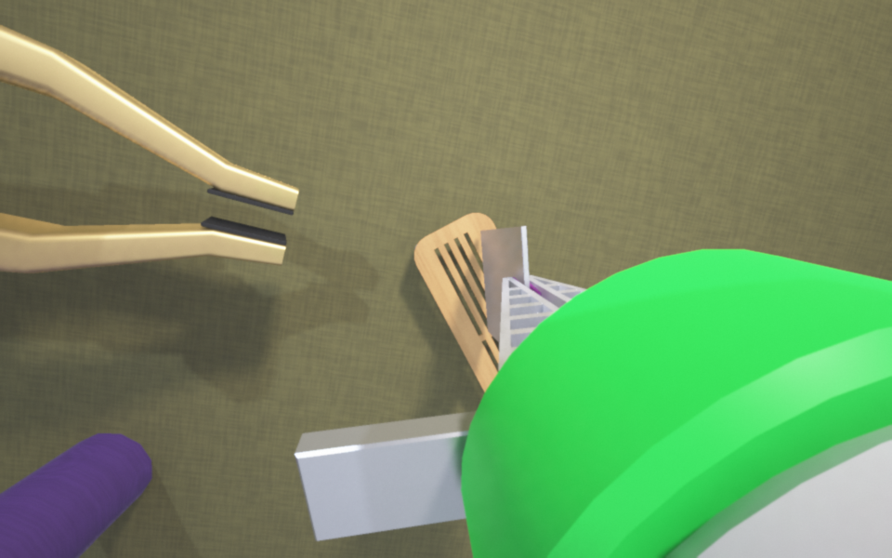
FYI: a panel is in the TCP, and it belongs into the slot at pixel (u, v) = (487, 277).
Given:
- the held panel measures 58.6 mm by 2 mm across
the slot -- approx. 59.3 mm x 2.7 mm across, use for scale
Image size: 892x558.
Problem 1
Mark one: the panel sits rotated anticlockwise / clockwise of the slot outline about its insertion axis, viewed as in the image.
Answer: clockwise

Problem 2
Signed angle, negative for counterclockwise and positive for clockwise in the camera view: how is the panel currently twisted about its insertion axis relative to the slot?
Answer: 22.5°

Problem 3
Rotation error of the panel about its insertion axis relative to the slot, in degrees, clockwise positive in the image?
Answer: +22.5

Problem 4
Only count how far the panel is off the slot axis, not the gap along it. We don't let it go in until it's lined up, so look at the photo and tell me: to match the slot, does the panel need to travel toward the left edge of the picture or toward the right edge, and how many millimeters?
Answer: Toward the right edge, 3 mm

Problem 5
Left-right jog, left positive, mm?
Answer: -3 mm

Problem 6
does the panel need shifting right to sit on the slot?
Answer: yes

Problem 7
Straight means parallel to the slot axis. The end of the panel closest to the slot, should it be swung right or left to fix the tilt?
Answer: It should be swung right.

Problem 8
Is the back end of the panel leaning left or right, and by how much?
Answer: Right, 1.9°

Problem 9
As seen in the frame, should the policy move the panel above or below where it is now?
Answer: Above

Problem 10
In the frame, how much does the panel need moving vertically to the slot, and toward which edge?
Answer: 1 mm, toward the top edge

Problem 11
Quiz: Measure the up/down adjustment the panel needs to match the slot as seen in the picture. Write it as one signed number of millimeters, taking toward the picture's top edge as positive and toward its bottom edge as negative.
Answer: +1 mm
